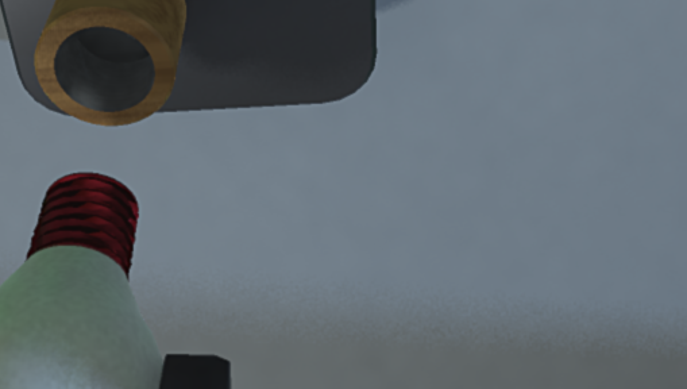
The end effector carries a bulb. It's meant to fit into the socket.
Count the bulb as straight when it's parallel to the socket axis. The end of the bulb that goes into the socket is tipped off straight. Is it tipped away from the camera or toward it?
toward
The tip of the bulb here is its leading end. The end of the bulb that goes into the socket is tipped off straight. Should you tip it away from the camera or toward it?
away
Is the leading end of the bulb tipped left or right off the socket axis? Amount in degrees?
2 degrees left
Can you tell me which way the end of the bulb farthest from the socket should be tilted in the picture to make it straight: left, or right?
Left
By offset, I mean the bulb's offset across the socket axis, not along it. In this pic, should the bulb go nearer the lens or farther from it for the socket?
Nearer
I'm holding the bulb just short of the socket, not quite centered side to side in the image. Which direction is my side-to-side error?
Rightward.
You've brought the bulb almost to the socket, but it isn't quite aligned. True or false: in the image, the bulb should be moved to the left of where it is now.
True
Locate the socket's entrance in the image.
(104, 70)
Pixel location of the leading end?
(92, 204)
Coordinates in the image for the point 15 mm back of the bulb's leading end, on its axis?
(69, 303)
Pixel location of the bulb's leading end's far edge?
(83, 235)
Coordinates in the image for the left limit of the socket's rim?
(54, 56)
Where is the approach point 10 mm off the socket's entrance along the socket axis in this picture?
(90, 116)
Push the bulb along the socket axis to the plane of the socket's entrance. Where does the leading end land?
(108, 143)
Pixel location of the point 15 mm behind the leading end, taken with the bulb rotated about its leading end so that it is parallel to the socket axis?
(68, 294)
